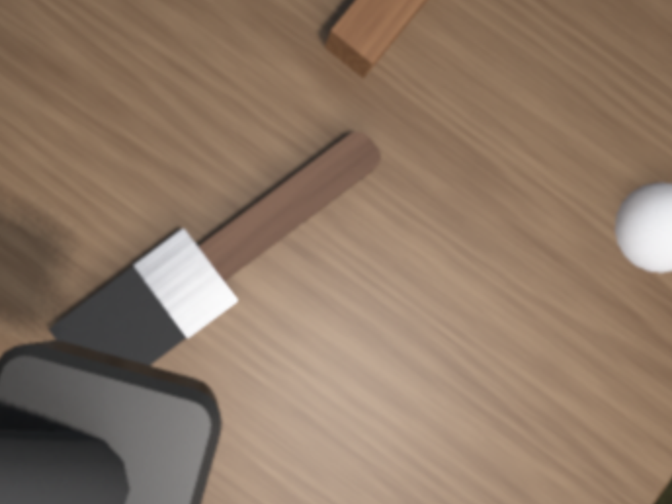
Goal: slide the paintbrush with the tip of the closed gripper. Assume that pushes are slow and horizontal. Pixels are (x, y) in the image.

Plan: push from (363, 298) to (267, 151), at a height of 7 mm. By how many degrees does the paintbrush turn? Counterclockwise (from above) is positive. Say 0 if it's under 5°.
29
